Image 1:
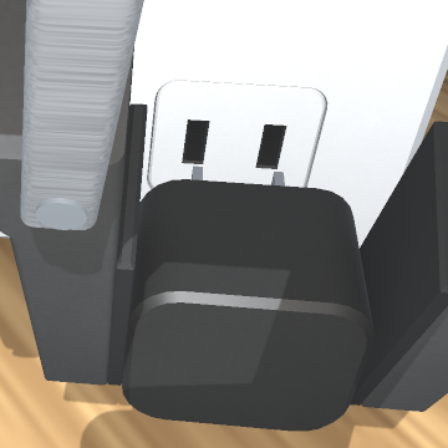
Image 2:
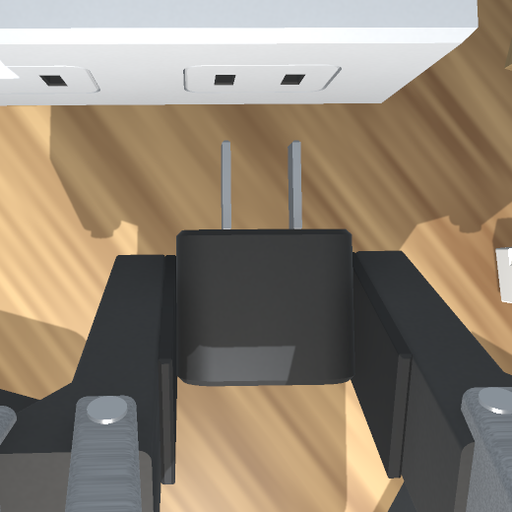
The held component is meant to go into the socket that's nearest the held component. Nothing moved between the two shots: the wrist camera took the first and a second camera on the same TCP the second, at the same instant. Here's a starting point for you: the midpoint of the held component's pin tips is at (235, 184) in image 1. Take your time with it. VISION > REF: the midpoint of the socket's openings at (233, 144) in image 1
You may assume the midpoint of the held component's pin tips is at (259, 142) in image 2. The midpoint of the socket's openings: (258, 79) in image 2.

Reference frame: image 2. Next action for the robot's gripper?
It's lined up and straight, so slide it straight in.
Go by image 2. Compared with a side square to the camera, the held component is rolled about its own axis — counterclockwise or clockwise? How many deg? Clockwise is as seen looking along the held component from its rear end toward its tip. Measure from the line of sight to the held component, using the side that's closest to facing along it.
clockwise, 6°
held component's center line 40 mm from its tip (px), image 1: (241, 360)
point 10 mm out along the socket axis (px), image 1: (234, 178)
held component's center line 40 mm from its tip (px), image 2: (262, 362)
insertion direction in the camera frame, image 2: [-0.01, -1.00, 0.08]
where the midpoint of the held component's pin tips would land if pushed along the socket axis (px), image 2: (258, 79)
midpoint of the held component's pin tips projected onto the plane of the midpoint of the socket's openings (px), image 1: (233, 144)
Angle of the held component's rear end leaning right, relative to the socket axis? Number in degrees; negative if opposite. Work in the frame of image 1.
0
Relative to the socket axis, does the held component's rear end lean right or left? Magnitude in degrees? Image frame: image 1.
0°
